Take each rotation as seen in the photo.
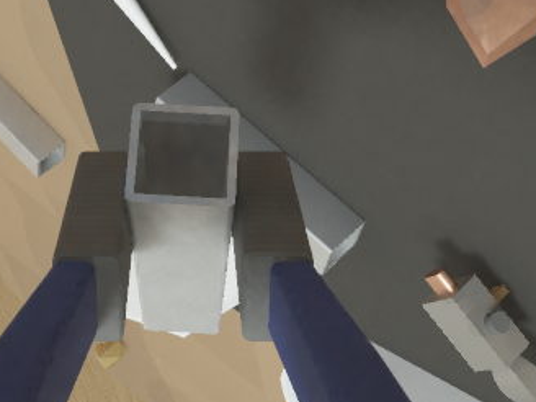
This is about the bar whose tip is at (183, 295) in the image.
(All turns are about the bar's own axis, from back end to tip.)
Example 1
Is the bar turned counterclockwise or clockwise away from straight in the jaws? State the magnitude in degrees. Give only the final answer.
3.6 degrees clockwise
